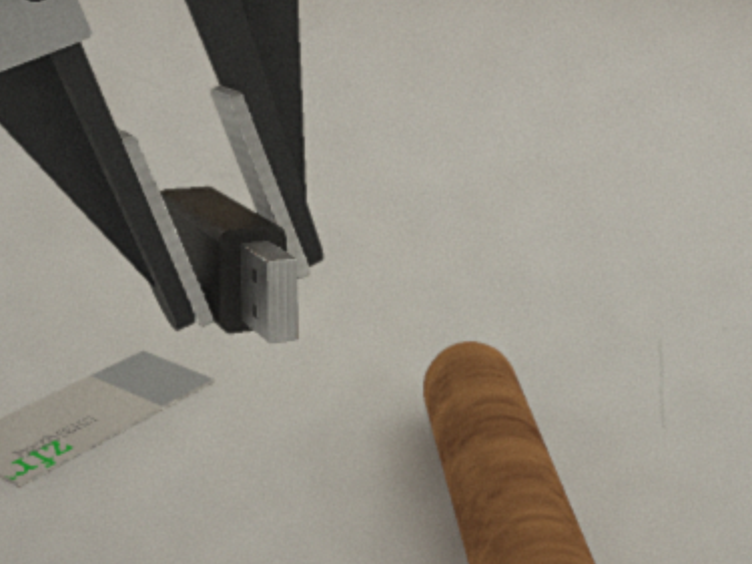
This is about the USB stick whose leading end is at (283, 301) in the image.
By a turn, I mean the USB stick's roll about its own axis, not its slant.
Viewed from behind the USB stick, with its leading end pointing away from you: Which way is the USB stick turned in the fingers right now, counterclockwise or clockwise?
Counterclockwise

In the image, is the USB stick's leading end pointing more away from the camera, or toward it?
Toward

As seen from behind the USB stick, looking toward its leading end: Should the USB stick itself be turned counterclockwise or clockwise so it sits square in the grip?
Clockwise
